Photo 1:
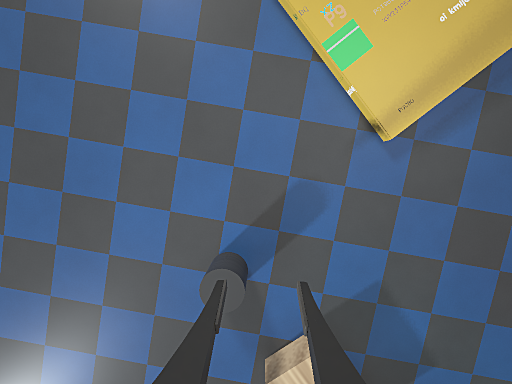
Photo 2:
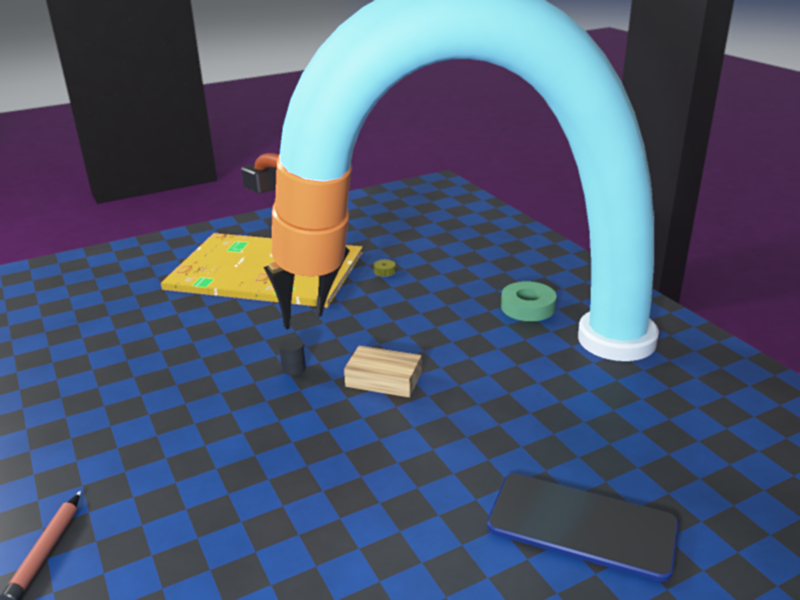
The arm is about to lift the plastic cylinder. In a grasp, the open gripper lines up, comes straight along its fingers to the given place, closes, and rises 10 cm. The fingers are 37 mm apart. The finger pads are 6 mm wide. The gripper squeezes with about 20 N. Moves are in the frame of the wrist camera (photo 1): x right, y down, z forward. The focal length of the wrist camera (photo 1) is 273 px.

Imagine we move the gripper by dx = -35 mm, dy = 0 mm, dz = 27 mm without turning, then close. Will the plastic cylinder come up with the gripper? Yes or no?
No
